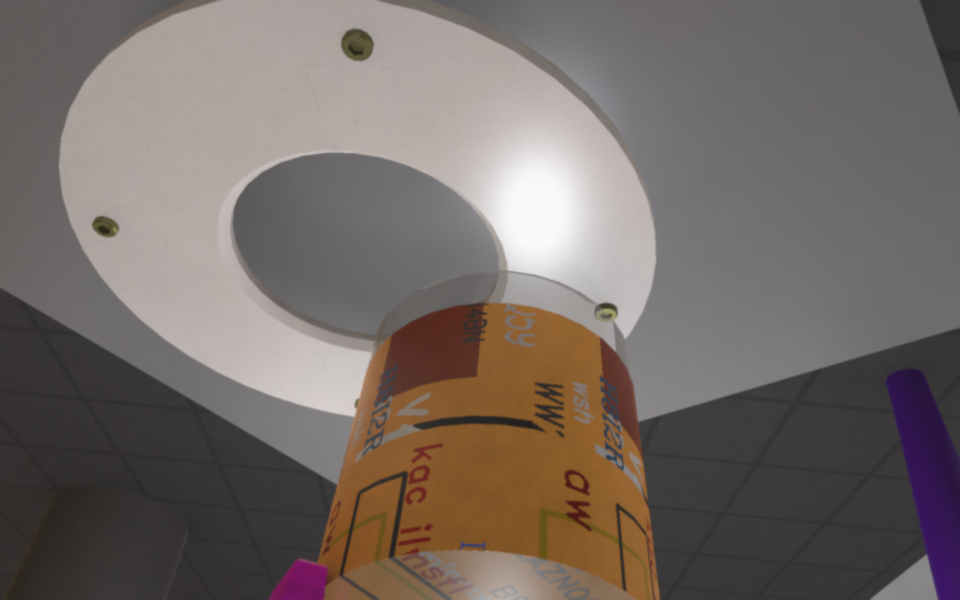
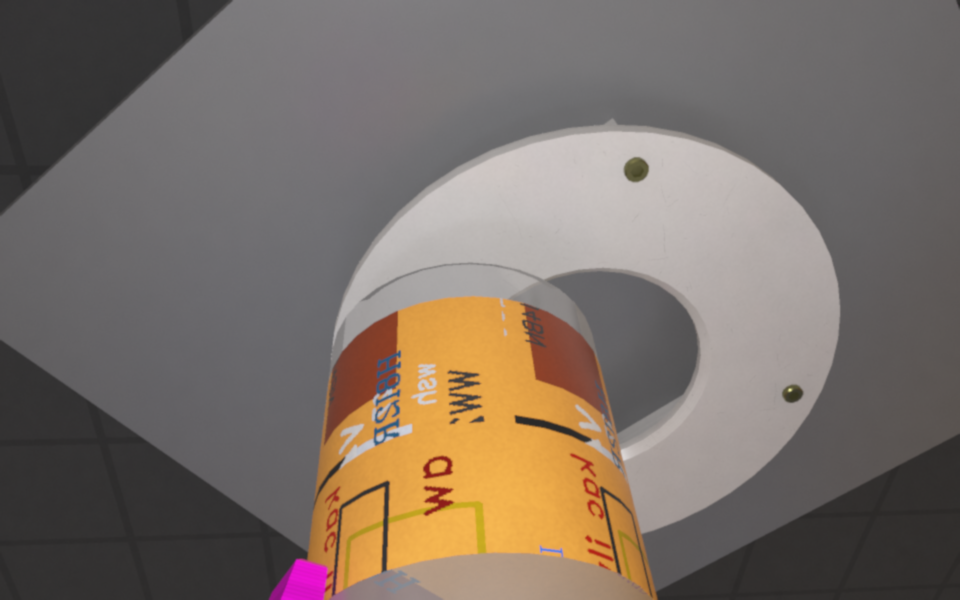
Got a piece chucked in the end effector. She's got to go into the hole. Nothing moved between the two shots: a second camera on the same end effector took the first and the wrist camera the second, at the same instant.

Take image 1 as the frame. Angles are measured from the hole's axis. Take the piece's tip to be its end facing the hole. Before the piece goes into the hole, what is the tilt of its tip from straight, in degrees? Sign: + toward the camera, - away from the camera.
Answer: -9°
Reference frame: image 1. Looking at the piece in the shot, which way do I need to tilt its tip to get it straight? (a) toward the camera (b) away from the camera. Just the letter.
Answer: a
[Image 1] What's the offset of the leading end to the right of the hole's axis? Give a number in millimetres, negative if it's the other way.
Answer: 32
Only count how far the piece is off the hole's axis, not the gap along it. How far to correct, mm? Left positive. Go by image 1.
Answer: 32 mm
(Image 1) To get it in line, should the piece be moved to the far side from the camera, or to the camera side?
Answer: To the camera side, 12 mm.
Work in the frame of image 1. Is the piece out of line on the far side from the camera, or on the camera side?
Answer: On the far side from the camera, 12 mm.
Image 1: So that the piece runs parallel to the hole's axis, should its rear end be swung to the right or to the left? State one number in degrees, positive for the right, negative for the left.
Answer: 0
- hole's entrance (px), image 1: (363, 266)
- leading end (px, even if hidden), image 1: (500, 365)
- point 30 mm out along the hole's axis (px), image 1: (334, 382)
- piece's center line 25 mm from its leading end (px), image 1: (494, 457)
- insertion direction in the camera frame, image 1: [0.08, -0.76, 0.64]
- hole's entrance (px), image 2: (586, 378)
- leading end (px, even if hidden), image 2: (463, 357)
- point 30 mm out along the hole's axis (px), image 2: (614, 466)
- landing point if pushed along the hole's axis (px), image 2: (460, 327)
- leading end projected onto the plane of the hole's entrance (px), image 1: (503, 324)
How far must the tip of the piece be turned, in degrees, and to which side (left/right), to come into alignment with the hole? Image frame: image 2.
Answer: 3 degrees, left
